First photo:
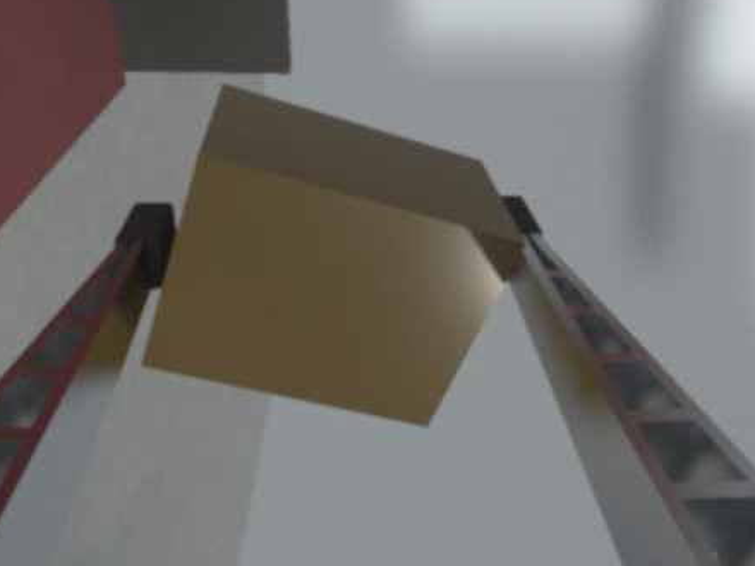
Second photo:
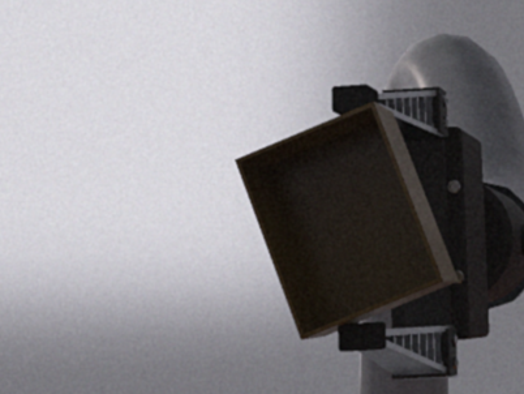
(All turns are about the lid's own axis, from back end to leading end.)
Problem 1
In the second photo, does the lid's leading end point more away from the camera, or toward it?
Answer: Toward
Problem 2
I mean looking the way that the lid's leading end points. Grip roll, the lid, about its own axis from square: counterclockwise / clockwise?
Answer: Clockwise
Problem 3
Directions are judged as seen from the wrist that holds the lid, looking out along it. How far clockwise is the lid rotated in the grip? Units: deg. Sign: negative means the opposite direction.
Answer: 19
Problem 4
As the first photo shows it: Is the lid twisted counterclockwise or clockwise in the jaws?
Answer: Clockwise
